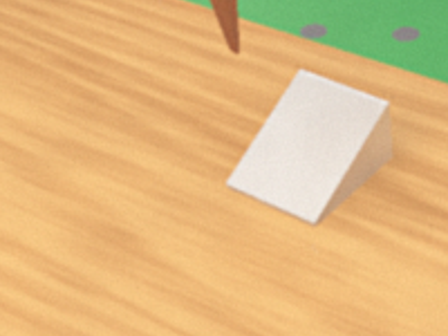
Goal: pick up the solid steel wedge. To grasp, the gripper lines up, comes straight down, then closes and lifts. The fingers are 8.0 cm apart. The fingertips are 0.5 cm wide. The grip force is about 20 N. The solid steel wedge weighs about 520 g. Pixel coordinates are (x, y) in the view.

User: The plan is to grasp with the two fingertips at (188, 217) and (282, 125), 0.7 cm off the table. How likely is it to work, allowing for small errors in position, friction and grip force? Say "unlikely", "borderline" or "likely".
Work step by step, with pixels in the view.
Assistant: Way in: a finger hits the solid steel wedge at (282, 95).
Answer: unlikely
